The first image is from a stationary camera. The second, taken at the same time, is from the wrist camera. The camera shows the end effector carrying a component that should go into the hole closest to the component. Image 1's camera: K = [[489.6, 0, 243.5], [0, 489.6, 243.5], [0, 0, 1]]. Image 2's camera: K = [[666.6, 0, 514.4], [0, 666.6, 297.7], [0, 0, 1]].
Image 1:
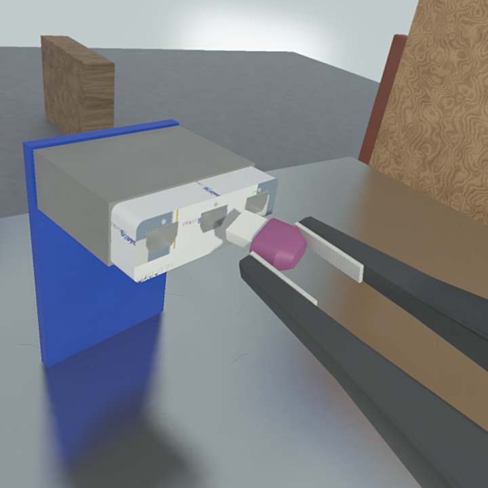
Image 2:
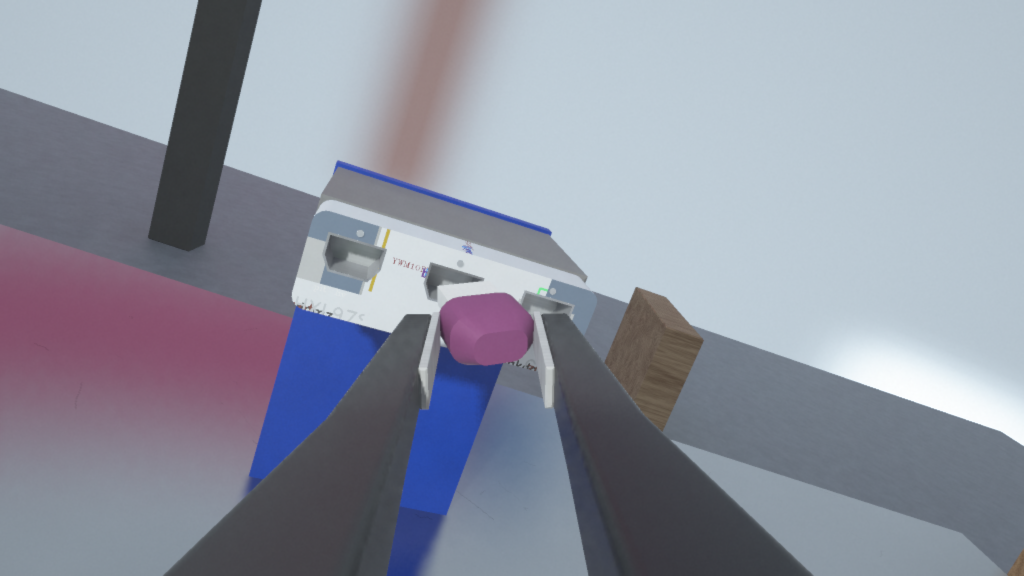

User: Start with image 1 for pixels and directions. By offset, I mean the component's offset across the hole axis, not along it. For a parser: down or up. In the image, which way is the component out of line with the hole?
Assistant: up
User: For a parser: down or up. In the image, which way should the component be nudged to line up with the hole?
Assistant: down
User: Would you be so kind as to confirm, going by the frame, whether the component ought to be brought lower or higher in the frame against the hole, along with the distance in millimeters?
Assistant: Lower, 2.1 mm
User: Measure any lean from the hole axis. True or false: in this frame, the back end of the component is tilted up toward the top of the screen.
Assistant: True
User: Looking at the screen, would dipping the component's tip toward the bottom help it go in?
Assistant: No
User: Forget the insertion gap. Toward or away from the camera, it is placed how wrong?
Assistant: Too far away from the camera
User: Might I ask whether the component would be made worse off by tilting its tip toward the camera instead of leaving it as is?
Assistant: Yes
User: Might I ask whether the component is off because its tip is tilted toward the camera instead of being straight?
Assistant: Yes
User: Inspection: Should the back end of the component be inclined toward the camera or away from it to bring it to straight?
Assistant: The back end should be inclined 9° toward the camera.
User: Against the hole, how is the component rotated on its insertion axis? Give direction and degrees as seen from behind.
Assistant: Anticlockwise 19°
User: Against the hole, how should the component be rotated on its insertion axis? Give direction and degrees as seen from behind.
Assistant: Clockwise 19°
